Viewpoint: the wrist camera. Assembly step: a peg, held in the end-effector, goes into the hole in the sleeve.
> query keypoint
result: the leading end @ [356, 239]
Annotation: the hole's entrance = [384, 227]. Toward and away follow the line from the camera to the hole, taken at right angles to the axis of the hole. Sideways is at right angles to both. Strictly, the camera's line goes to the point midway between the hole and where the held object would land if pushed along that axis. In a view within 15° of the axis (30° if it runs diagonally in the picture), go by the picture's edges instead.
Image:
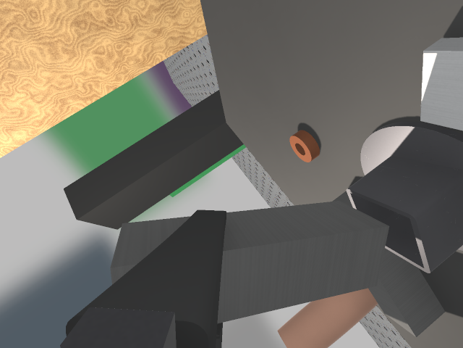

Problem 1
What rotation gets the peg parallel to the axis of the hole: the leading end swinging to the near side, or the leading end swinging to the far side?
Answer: near side
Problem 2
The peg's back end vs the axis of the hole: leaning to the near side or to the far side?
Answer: near side
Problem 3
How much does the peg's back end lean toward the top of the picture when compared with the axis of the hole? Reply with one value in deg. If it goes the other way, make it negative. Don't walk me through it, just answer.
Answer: 20
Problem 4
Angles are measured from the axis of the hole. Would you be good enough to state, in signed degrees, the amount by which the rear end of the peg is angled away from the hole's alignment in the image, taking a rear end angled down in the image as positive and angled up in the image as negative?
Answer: -20°
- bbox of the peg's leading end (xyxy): [332, 200, 389, 286]
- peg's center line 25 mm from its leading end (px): [318, 246]
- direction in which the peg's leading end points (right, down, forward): [0.96, -0.05, 0.28]
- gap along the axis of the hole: 15 mm
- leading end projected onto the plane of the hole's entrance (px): [377, 223]
